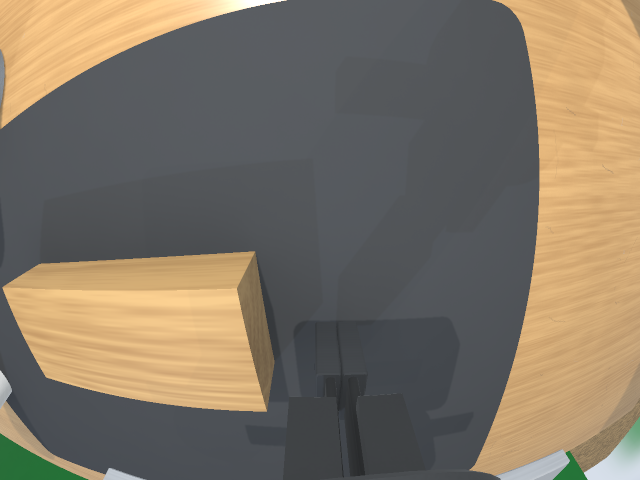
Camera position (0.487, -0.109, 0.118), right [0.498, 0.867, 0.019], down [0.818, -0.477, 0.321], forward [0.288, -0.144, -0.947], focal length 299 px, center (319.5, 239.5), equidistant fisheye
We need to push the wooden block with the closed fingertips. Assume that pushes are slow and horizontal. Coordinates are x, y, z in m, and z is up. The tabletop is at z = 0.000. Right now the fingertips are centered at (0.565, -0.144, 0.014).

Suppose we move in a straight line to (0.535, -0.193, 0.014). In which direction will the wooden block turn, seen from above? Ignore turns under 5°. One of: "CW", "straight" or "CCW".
straight

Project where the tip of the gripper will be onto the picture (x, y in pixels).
(208, 338)

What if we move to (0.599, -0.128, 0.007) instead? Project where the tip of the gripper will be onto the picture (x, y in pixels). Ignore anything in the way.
(393, 366)

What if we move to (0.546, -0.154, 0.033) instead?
(288, 354)

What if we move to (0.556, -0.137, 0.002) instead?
(336, 310)
